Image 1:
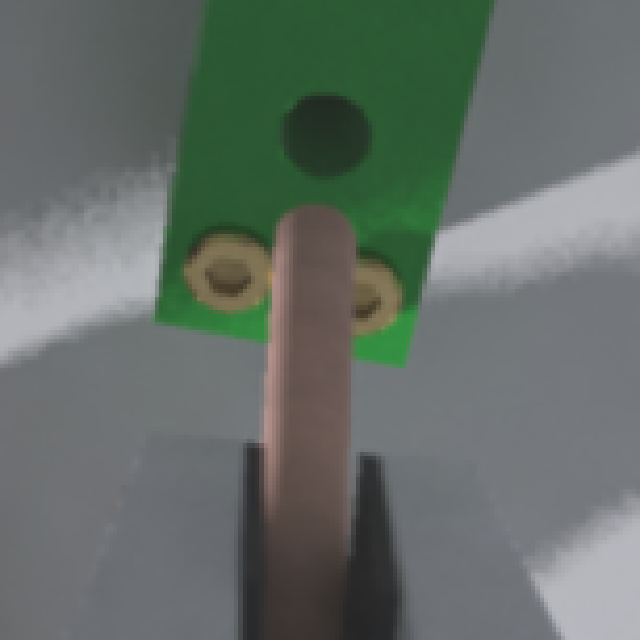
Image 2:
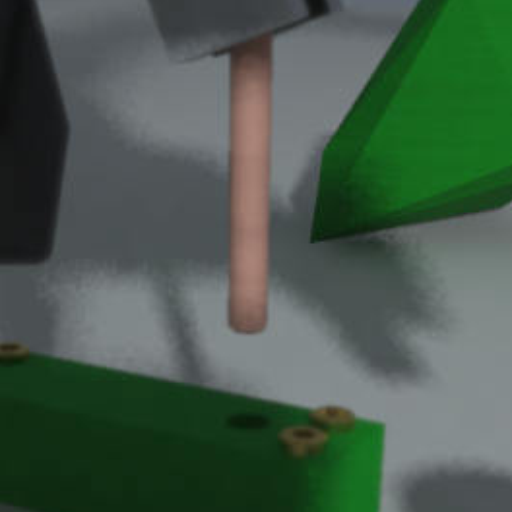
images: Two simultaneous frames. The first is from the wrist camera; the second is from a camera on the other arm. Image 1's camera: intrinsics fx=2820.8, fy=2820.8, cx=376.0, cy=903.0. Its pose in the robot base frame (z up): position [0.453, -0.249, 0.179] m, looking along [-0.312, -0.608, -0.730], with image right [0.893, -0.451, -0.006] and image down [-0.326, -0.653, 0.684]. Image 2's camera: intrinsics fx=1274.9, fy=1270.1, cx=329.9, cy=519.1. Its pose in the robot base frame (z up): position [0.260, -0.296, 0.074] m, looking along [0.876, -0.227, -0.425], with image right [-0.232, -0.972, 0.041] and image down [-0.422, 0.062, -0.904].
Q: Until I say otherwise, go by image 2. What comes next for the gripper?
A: It's lined up and straight, so slide it straight in.

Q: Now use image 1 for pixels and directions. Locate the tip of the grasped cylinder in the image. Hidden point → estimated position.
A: [315, 235]

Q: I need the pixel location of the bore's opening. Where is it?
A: [325, 137]

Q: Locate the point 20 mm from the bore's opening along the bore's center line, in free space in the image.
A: [318, 305]

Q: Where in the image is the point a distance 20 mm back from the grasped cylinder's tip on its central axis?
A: [307, 422]

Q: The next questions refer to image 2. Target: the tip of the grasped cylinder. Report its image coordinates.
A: [247, 329]

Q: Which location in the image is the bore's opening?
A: [247, 421]

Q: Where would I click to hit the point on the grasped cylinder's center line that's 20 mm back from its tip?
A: [249, 163]

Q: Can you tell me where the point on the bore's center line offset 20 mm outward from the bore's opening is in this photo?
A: [249, 266]

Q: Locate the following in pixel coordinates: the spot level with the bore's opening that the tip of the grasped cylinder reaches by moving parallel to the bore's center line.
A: [246, 422]

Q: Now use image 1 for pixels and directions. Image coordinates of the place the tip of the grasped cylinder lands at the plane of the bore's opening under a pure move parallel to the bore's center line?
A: [319, 137]

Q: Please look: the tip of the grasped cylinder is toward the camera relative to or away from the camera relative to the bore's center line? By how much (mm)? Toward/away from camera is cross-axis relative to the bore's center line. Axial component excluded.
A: 0.0 mm
